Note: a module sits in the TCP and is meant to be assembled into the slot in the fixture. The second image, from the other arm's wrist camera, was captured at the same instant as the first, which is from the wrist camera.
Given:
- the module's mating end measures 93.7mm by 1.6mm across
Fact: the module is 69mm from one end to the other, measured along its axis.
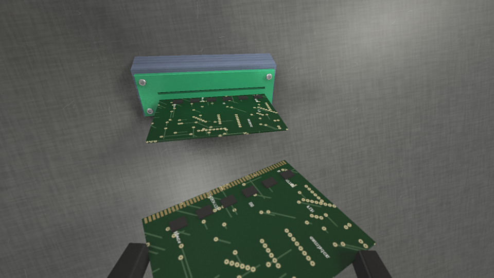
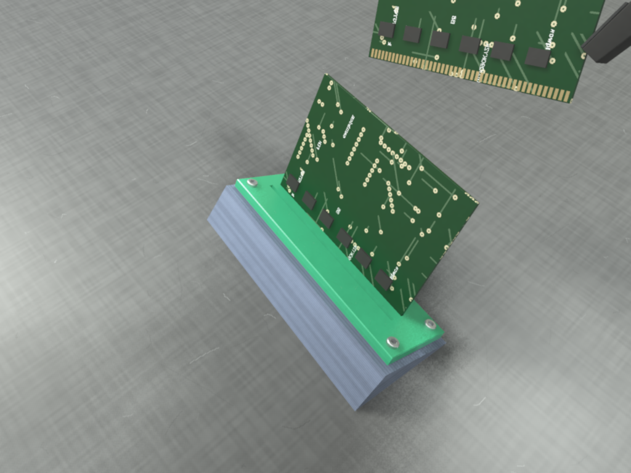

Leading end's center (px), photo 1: (223, 185)
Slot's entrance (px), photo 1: (213, 90)
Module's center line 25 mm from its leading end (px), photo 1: (243, 216)
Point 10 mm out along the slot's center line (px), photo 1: (214, 94)
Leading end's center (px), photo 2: (456, 77)
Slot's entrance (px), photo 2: (326, 246)
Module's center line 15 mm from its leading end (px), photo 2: (466, 38)
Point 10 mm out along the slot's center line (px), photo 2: (334, 230)
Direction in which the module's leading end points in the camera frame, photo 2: [-0.15, 0.91, 0.39]
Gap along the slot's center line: 89.2 mm
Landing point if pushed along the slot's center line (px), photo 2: (366, 239)
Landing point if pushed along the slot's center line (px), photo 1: (213, 116)

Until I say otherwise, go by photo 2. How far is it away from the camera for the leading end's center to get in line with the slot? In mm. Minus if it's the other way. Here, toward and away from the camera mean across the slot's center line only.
-21.2

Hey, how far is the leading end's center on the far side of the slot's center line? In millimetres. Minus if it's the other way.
21.2

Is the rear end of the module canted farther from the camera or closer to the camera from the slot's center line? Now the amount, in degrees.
10.0 degrees farther

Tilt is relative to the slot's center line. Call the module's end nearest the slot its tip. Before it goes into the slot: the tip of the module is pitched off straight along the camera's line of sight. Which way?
Toward the lens

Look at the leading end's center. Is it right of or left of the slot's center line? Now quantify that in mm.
15.2 mm right

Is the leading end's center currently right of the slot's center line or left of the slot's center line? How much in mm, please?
15.2 mm right

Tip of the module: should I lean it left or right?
Left.

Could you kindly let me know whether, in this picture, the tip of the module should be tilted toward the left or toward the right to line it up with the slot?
The tip should be tilted toward the left.
